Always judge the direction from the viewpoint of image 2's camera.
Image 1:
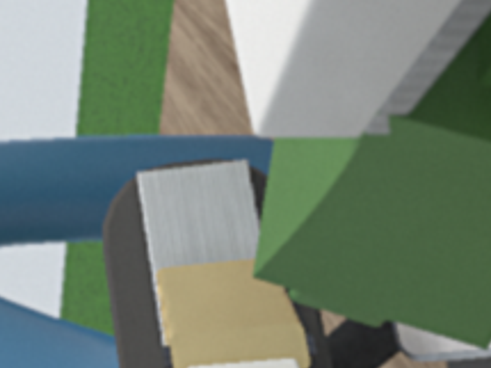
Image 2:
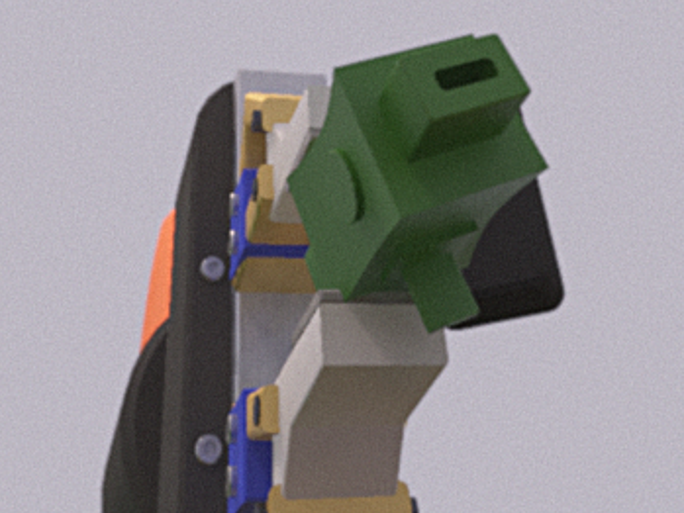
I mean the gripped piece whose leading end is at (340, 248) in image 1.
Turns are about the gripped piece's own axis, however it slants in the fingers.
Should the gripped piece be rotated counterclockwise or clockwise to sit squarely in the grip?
clockwise
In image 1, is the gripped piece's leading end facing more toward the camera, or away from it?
away
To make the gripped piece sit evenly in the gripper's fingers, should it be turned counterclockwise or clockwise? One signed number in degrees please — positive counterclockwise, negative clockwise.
-18.9
